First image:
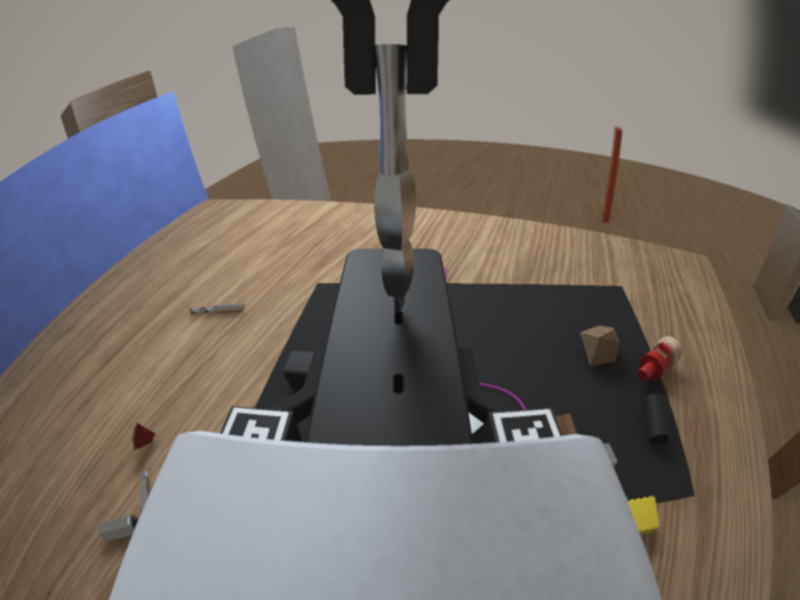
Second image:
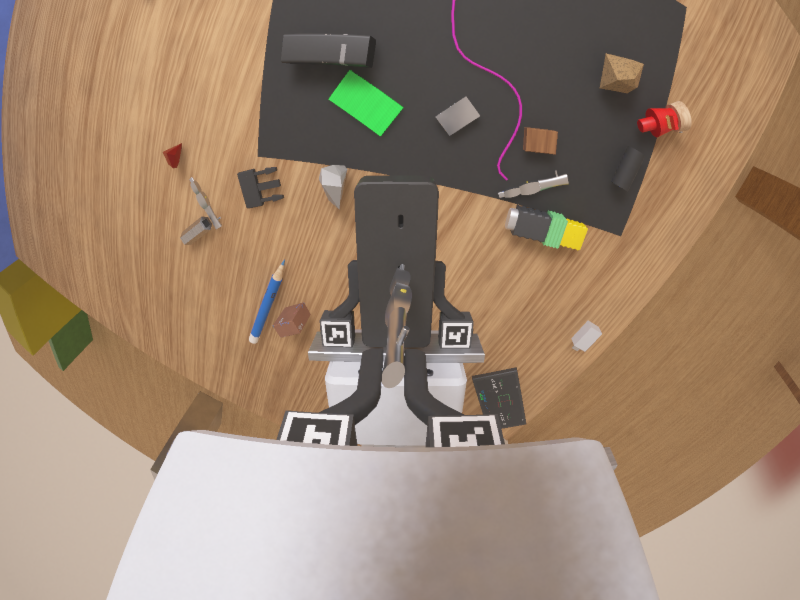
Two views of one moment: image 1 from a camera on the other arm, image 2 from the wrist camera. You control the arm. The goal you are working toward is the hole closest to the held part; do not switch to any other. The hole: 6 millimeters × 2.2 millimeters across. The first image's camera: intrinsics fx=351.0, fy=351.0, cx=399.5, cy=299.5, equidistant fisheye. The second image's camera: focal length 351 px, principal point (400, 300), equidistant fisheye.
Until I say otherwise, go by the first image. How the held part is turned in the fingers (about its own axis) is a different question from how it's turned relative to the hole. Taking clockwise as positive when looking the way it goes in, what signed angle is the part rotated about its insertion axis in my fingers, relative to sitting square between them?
19.0°
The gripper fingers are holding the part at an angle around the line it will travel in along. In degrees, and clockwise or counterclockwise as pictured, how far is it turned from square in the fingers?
19.0 degrees, clockwise
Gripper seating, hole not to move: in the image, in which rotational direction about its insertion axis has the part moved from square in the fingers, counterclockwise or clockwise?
Clockwise
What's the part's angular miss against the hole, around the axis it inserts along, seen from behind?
19.0 degrees clockwise
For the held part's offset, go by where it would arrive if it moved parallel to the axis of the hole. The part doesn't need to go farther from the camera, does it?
No, it doesn't.
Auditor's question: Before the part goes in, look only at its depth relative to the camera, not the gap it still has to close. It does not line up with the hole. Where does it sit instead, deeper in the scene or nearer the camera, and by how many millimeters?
Deeper in the scene, 2.3 mm
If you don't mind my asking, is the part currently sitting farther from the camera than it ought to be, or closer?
farther
